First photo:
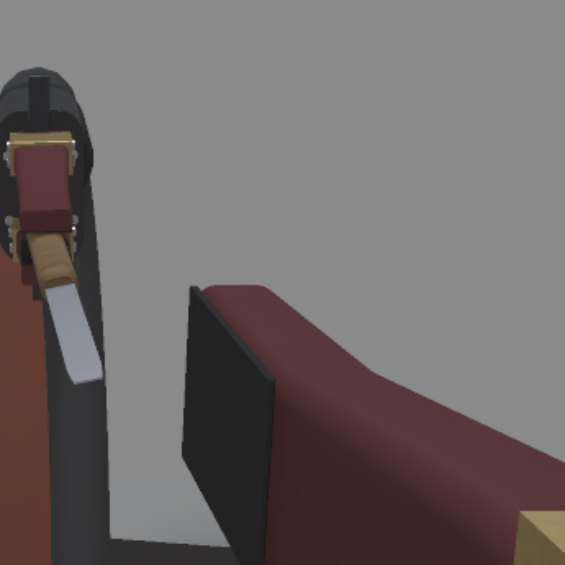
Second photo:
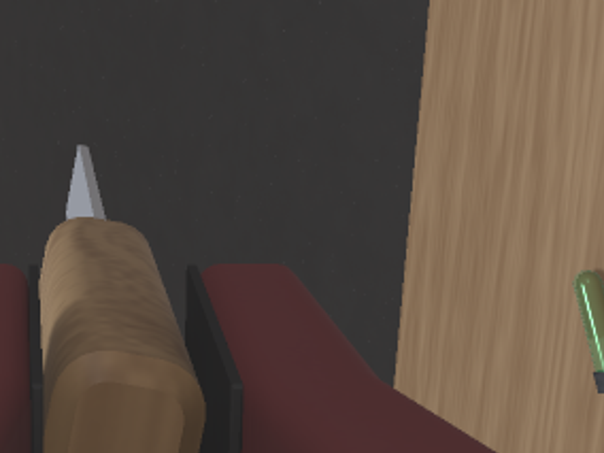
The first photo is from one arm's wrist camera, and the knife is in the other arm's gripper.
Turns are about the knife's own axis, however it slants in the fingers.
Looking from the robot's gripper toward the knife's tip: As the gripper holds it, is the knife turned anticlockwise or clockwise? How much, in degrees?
Clockwise, 10.4°

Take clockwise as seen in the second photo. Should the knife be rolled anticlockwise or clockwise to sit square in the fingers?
Anticlockwise

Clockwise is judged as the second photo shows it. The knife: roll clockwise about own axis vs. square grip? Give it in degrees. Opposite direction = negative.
10.4

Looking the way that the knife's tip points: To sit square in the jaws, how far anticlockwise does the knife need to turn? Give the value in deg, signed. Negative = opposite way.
10.4
